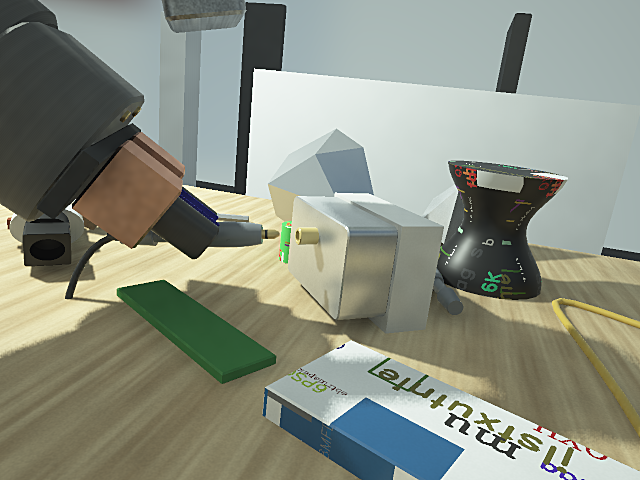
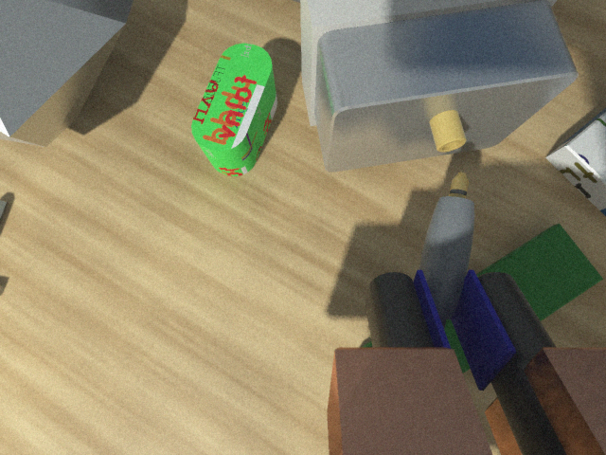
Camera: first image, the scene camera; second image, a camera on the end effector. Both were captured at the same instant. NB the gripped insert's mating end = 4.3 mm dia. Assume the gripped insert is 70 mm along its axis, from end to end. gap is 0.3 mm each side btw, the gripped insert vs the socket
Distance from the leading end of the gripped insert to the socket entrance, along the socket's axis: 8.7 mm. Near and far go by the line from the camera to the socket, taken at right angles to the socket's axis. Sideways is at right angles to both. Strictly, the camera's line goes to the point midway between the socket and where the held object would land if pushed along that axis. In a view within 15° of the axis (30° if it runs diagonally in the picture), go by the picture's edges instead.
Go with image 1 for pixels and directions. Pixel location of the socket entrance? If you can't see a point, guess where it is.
(297, 236)
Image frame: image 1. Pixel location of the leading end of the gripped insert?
(279, 234)
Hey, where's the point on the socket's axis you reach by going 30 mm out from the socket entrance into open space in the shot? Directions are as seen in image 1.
(232, 236)
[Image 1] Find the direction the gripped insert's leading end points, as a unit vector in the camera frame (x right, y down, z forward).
[1.00, -0.01, -0.01]
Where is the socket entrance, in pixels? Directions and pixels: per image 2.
(451, 146)
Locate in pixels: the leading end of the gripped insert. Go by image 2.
(462, 173)
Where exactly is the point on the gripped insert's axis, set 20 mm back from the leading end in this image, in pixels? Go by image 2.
(447, 245)
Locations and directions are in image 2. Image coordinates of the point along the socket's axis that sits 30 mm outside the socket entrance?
(481, 251)
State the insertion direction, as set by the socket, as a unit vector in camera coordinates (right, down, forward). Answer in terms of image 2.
[-0.16, -0.96, 0.22]
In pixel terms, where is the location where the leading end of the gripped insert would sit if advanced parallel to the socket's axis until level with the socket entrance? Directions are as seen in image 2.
(453, 144)
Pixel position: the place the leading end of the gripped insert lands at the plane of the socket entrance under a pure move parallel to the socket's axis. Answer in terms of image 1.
(297, 233)
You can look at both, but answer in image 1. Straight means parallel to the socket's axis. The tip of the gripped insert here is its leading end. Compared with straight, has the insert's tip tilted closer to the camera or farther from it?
Closer to the camera.
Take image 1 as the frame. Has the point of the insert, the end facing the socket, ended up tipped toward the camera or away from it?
Toward the camera
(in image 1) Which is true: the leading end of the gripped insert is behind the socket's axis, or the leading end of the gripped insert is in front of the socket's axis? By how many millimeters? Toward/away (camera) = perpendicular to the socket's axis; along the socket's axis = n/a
0.4 mm in front
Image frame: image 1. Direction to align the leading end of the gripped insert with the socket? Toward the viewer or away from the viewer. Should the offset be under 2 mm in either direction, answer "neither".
neither
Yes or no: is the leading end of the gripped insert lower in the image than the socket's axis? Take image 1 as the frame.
No
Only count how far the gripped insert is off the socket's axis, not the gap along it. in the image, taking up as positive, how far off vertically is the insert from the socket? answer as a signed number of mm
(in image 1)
+1.0 mm
